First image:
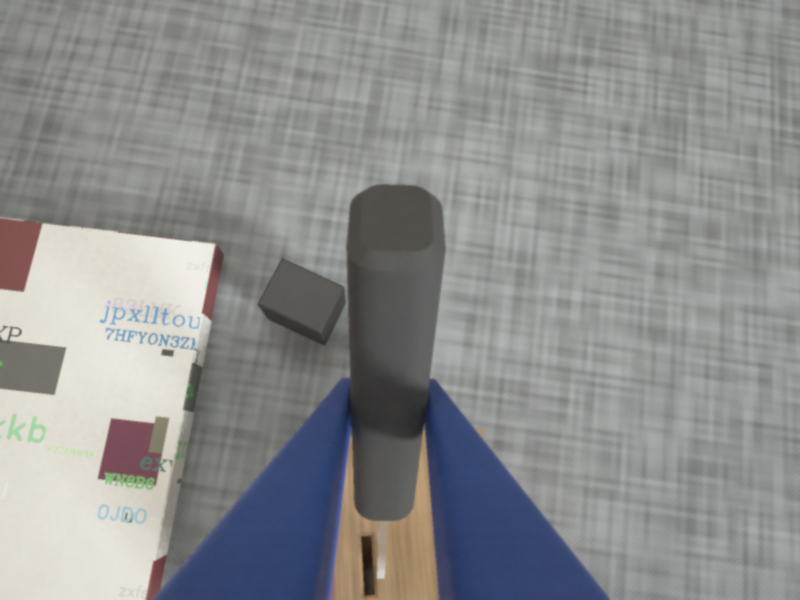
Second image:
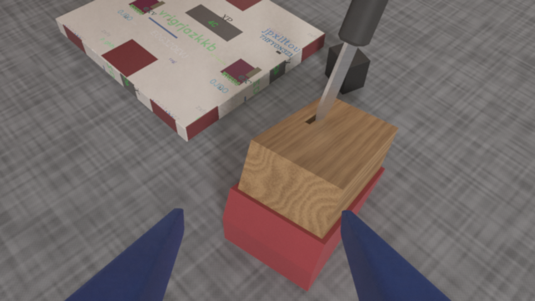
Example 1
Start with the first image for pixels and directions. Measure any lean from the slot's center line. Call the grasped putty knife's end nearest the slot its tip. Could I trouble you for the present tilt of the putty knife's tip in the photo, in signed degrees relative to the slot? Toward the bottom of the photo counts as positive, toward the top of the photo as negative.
+7°
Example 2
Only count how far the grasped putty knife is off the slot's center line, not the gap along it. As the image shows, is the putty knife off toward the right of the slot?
Yes
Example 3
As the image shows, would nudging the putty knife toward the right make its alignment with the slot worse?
Yes
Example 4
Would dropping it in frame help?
Yes
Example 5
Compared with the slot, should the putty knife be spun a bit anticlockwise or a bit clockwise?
anticlockwise
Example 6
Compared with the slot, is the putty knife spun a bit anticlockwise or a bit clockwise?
clockwise
